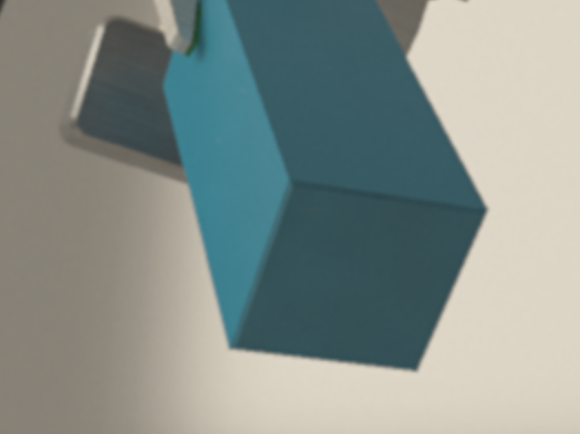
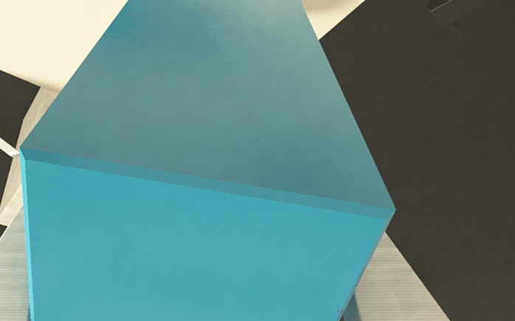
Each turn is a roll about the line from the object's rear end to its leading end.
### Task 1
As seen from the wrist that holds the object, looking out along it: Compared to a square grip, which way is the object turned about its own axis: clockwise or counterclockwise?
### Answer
clockwise
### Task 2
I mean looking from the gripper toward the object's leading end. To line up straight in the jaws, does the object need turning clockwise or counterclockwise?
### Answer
counterclockwise
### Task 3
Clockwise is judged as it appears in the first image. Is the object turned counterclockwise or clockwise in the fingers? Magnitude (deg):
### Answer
9° counterclockwise
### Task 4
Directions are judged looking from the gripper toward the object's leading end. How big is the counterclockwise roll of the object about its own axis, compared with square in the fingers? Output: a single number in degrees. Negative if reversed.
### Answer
-9
